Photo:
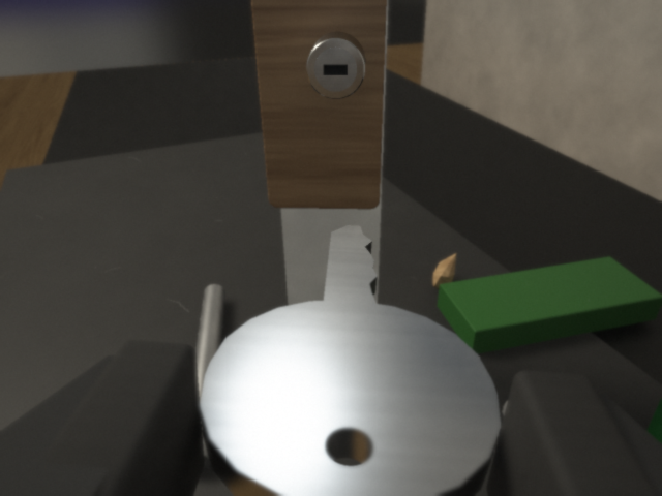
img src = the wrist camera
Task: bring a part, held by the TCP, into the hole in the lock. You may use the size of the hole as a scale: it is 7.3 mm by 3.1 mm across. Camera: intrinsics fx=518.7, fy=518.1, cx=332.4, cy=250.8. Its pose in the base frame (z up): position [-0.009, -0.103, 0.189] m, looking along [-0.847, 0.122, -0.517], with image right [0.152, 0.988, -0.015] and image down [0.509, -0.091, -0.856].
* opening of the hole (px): (335, 69)
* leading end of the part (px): (353, 233)
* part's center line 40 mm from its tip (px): (348, 421)
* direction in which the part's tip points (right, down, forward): [0.05, -0.45, 0.89]
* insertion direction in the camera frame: [0.06, -0.52, 0.85]

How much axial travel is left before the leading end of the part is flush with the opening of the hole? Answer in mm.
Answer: Unclear from nearly end-on: about 75 to 92 mm. A side view would help.
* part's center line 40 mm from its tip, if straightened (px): (341, 444)
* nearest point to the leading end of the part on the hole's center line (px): (303, 195)
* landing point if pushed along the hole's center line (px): (360, 91)

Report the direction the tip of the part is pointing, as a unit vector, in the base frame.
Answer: [-0.98, 0.19, -0.07]

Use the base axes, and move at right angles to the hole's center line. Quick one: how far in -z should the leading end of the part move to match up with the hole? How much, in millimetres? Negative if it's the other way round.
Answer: -6.4

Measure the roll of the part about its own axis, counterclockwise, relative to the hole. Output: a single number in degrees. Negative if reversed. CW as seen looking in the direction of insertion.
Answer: -3

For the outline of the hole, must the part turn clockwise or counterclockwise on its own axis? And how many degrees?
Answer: counterclockwise, 3°

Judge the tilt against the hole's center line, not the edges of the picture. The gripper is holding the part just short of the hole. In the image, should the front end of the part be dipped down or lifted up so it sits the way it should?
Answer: up

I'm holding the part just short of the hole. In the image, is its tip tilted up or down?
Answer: Down

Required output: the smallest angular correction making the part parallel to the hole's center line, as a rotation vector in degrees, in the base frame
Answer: [1, 4, -1]

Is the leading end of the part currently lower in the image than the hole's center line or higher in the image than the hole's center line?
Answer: lower

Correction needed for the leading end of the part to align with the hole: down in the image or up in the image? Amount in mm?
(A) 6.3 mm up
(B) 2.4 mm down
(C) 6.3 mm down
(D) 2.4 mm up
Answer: A

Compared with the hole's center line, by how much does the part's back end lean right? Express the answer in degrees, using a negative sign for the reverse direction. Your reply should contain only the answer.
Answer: +1

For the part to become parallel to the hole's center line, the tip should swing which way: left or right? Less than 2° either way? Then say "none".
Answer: none
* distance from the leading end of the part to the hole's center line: 10.0 mm
